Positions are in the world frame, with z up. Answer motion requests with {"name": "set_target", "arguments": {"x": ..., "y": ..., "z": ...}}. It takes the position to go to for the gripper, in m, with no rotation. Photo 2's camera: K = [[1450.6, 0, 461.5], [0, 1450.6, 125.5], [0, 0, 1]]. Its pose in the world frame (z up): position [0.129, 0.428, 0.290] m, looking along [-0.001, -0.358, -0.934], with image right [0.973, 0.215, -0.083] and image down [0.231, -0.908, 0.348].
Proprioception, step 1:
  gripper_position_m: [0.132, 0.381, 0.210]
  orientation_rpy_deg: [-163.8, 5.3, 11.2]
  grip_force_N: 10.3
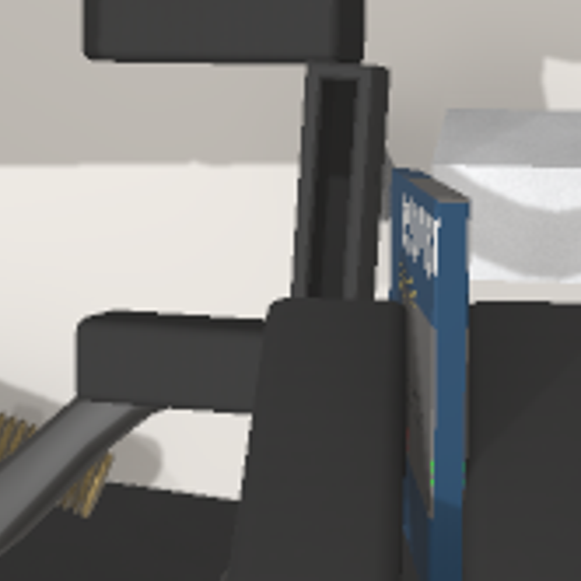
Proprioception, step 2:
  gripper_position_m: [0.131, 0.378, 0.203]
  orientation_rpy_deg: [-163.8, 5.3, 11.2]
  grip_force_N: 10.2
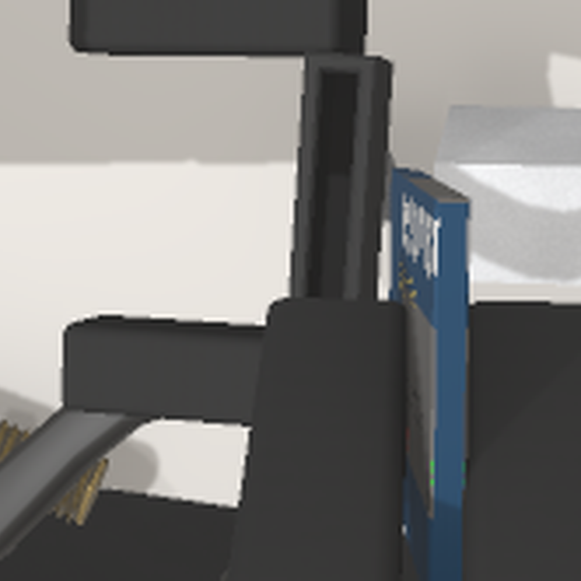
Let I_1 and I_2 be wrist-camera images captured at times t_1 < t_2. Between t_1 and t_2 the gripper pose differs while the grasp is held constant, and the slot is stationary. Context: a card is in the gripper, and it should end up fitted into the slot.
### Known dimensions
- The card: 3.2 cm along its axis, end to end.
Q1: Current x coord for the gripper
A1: 0.131
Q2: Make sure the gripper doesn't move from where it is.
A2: {"name": "set_target", "arguments": {"x": 0.131, "y": 0.378, "z": 0.203}}
